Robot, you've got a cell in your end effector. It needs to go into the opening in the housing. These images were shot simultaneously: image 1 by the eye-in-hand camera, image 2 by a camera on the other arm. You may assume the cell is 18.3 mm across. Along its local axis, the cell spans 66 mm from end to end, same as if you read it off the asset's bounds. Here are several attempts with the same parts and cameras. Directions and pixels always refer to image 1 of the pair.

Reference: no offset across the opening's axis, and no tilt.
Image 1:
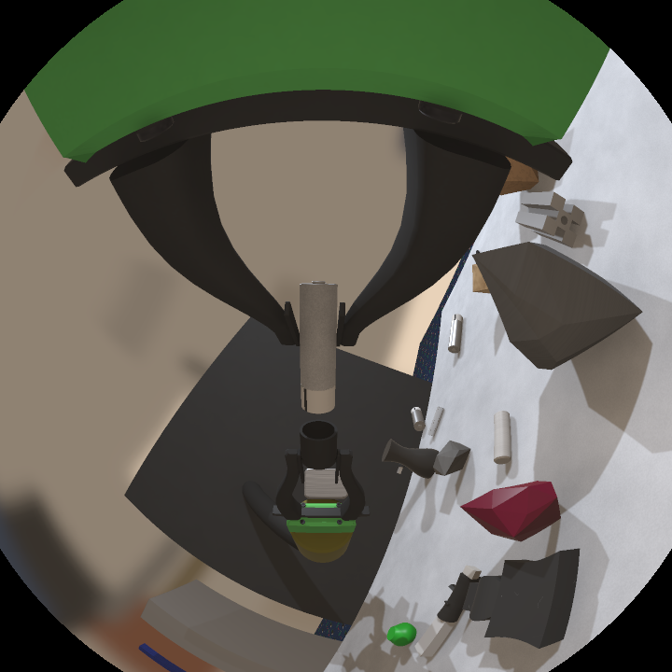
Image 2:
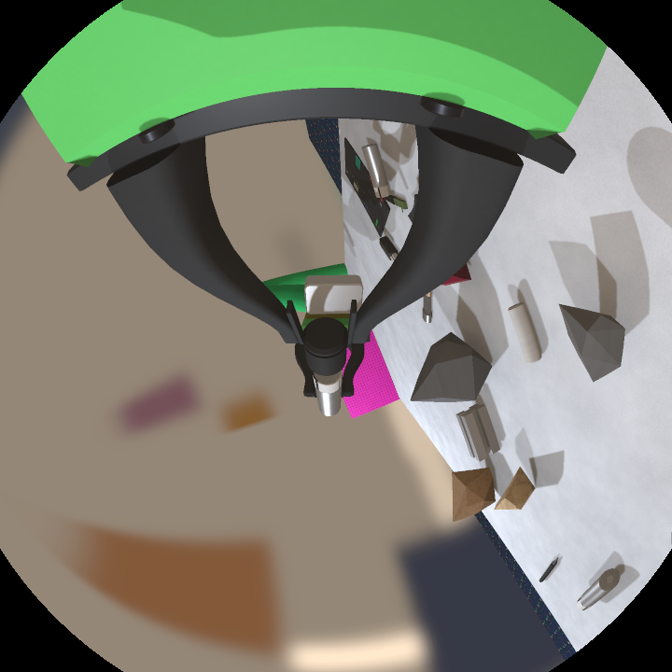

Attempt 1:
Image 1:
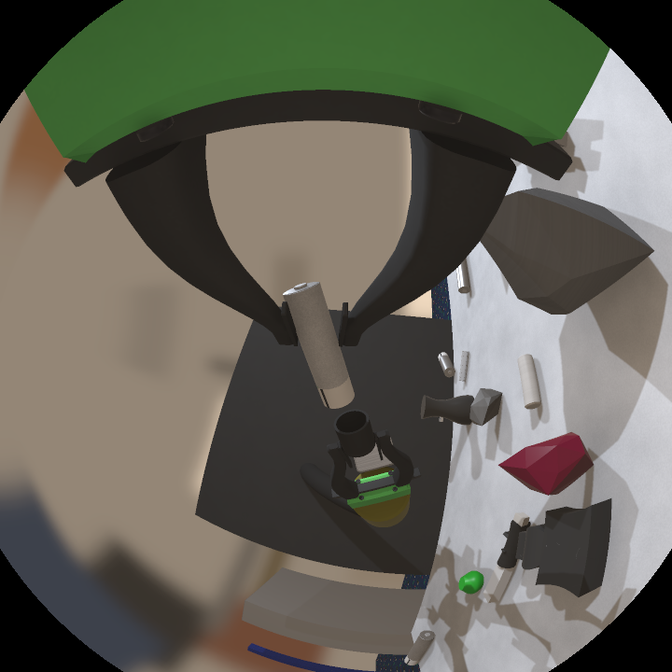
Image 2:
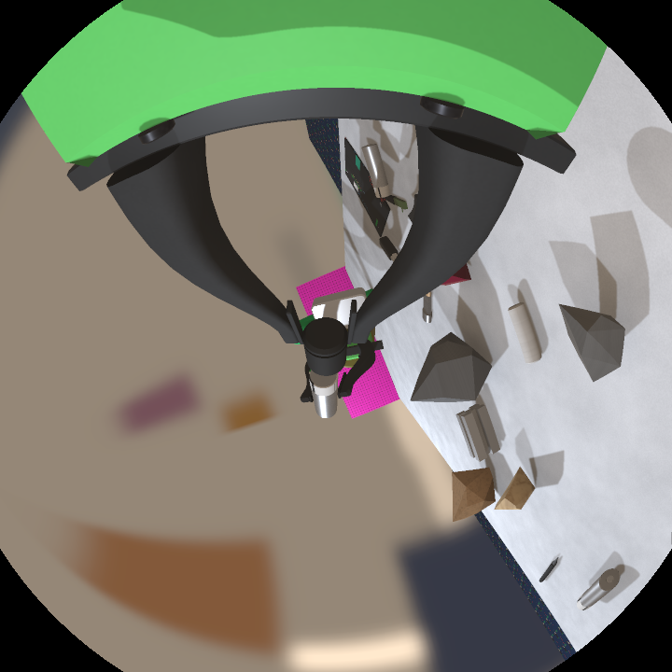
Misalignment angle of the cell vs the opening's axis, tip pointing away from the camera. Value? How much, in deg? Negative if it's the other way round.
0
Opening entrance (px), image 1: (351, 421)

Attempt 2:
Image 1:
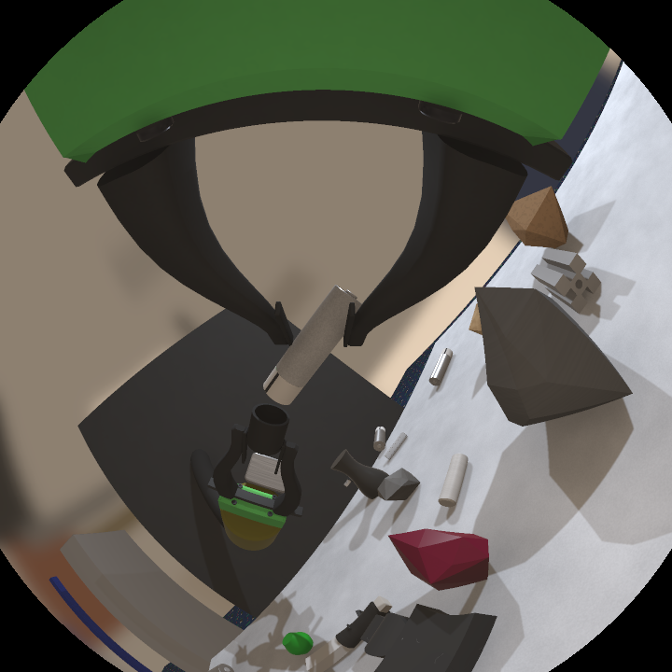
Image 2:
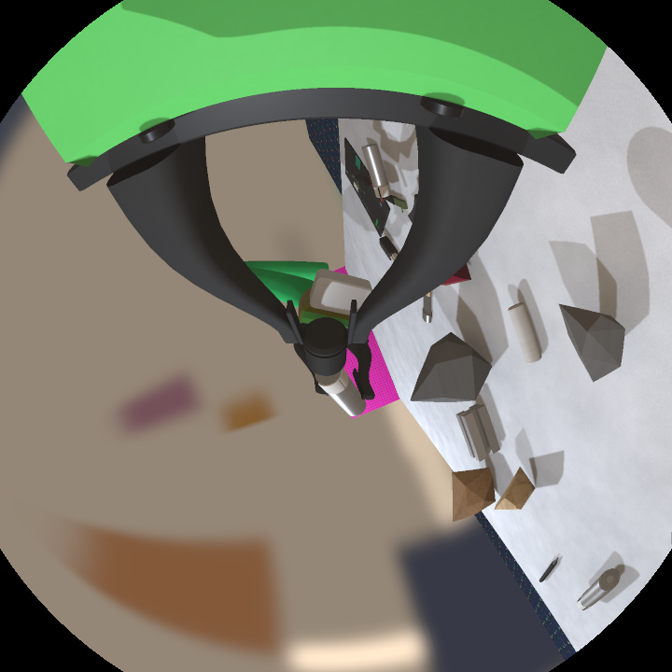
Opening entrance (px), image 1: (271, 414)

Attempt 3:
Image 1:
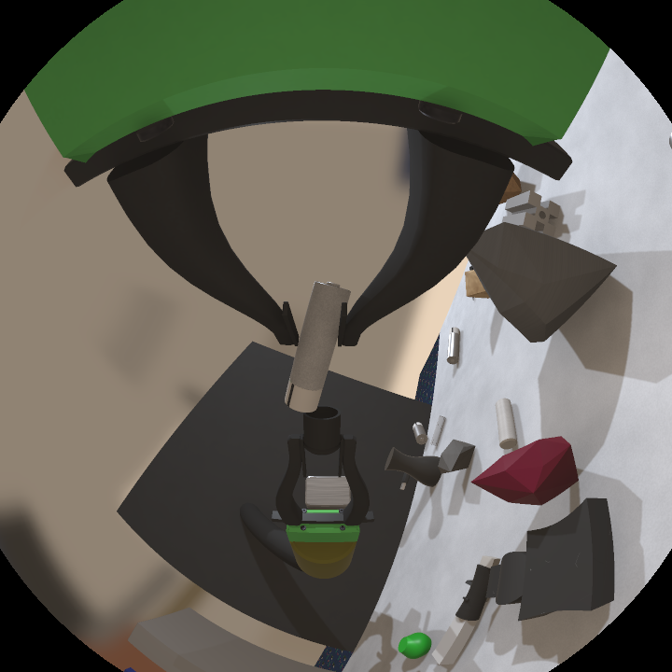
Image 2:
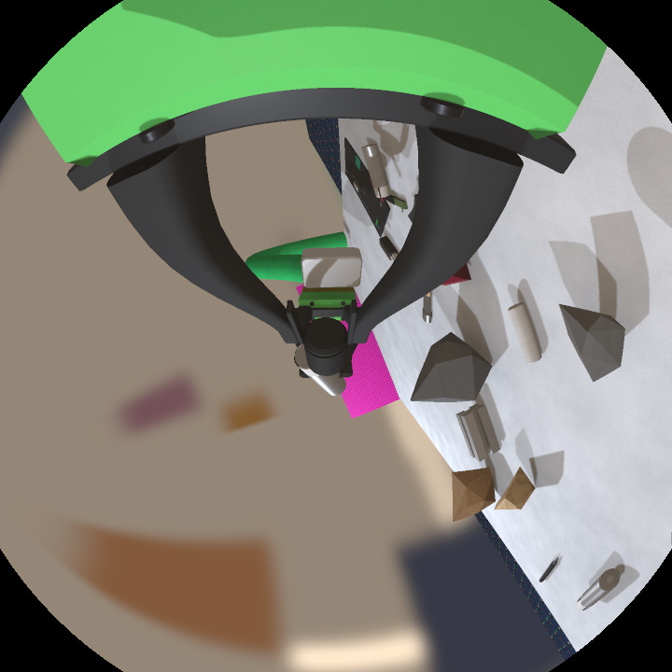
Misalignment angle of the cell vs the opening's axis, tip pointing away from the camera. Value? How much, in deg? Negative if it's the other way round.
8
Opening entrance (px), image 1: (321, 412)
